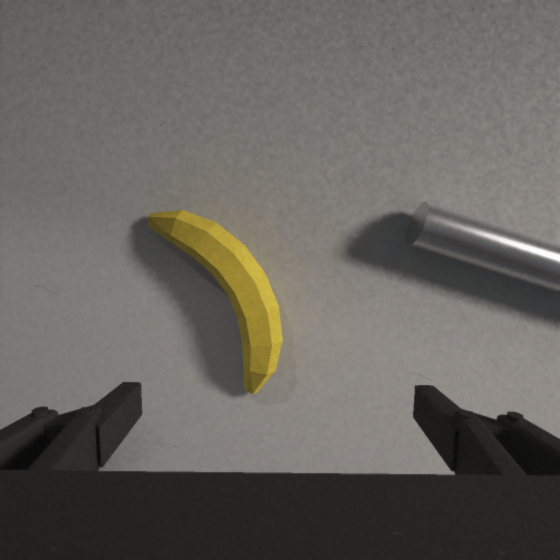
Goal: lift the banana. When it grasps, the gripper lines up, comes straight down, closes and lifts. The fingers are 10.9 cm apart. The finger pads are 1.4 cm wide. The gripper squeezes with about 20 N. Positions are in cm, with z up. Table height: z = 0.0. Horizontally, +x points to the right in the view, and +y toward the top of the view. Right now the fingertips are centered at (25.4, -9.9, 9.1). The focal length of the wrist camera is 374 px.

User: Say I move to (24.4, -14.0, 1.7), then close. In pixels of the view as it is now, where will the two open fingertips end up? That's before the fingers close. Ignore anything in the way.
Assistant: (173, 408) and (351, 410)

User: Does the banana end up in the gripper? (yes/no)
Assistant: no
